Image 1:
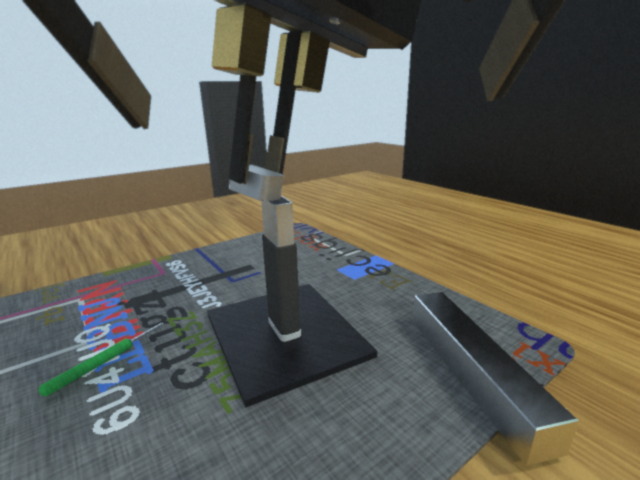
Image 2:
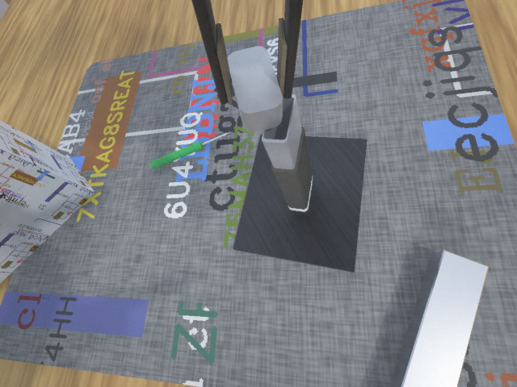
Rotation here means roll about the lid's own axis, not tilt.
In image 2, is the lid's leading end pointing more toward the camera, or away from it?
away

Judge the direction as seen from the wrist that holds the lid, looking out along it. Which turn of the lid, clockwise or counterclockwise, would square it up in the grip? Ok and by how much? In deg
clockwise, 10 deg

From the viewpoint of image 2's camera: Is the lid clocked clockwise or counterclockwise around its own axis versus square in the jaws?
counterclockwise

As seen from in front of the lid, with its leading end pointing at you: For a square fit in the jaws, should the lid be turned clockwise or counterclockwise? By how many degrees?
counterclockwise, 10 deg
